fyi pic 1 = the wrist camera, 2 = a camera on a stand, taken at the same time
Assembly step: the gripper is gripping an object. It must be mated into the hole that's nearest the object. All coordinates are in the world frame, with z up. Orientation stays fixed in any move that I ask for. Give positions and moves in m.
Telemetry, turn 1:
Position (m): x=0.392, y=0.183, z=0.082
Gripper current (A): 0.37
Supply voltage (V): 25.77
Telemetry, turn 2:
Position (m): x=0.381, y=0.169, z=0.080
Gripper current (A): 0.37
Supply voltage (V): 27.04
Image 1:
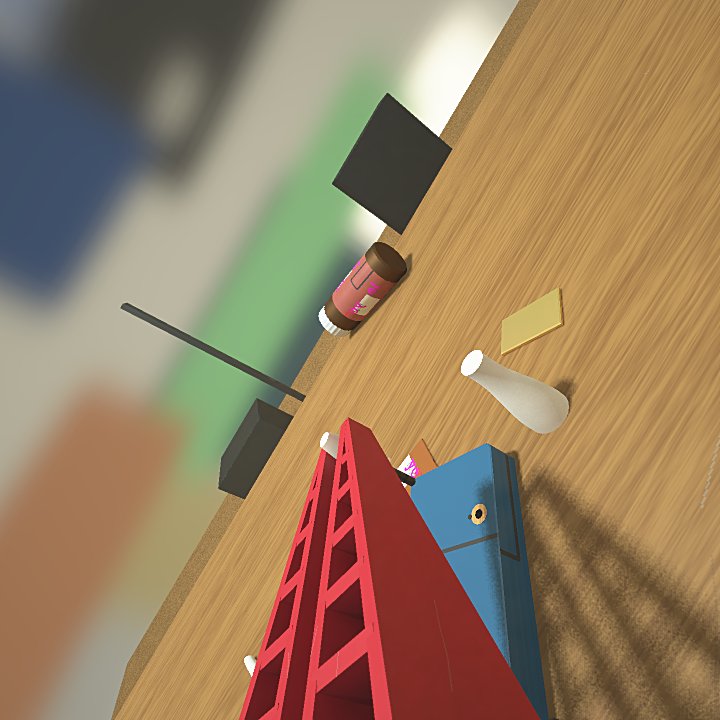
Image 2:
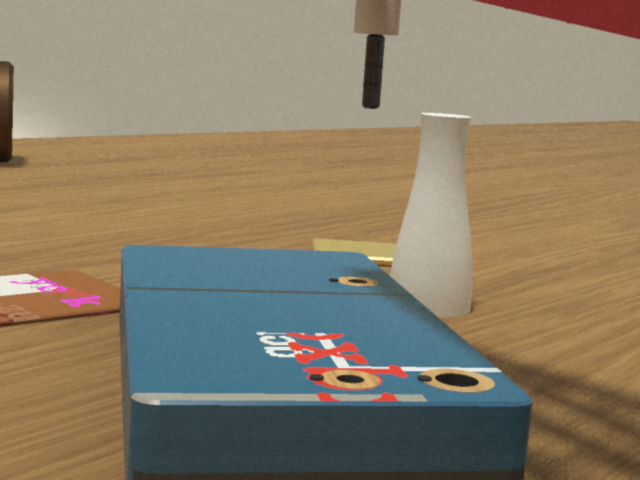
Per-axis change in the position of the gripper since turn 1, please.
x=-0.011, y=-0.014, z=-0.002

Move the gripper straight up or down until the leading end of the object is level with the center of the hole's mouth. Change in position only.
x=0.000, y=0.000, z=-0.034

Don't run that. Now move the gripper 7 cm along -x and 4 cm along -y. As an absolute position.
x=0.311, y=0.129, z=0.080
